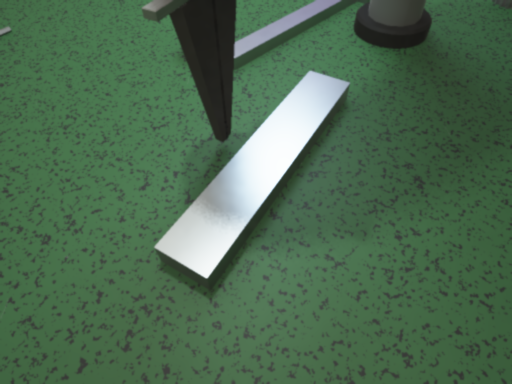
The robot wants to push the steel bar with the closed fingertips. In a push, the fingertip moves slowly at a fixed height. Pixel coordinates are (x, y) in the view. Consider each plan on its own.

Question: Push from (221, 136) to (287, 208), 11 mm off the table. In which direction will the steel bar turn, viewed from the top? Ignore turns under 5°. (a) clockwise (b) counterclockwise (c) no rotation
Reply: b

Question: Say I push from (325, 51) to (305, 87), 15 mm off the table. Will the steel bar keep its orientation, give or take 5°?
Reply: Yes

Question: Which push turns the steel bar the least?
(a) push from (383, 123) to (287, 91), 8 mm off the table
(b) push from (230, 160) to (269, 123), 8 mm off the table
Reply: (b)

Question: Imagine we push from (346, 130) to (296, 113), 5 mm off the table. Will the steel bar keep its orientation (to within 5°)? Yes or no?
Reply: No

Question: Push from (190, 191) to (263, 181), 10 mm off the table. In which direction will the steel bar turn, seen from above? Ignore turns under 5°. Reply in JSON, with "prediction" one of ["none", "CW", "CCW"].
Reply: {"prediction": "CCW"}
